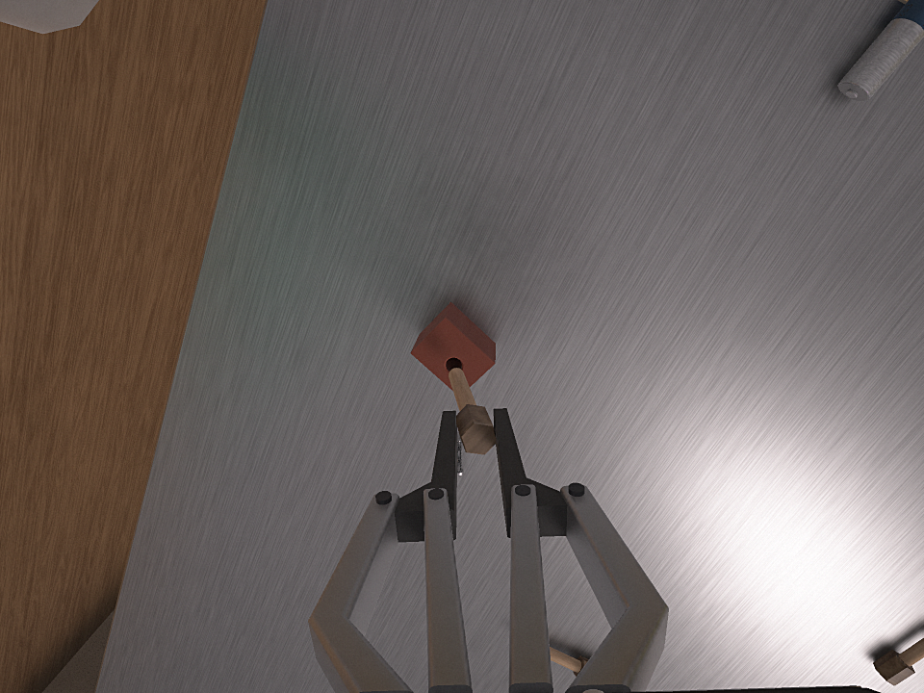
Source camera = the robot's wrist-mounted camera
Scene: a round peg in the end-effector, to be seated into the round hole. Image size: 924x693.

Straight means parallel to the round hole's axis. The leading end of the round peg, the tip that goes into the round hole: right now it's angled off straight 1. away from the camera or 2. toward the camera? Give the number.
1

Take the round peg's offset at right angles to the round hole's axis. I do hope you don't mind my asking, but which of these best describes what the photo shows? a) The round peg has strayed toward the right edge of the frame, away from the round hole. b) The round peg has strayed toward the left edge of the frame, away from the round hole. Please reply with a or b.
a

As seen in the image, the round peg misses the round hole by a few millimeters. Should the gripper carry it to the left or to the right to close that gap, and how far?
To the left, 2.0 mm

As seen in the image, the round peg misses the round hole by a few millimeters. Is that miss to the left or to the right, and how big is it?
To the right, 2.0 mm

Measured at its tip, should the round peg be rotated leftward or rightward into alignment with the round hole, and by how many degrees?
Rightward, 11°

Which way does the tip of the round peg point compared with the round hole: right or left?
Left

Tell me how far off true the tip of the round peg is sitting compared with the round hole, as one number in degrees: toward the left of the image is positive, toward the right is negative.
11°
